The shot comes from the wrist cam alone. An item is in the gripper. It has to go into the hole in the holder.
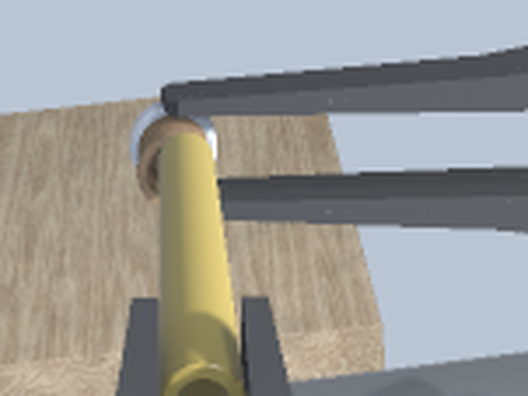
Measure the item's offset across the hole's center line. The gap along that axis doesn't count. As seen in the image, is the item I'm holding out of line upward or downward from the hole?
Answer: upward
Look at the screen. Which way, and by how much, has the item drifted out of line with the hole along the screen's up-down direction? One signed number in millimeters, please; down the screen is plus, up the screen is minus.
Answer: -3.2 mm
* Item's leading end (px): [186, 158]
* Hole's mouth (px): [174, 173]
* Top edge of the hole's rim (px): [174, 146]
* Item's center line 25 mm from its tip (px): [189, 200]
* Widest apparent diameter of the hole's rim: 55 px
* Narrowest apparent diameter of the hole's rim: 53 px
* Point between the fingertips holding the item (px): [200, 347]
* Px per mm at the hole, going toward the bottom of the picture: 5.7
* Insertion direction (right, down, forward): [-0.01, -0.24, 0.97]
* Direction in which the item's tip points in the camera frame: [-0.01, -0.24, 0.97]
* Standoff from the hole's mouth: 2.0 mm
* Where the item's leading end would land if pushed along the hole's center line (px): [186, 155]
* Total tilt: 0°
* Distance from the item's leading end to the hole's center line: 3.7 mm
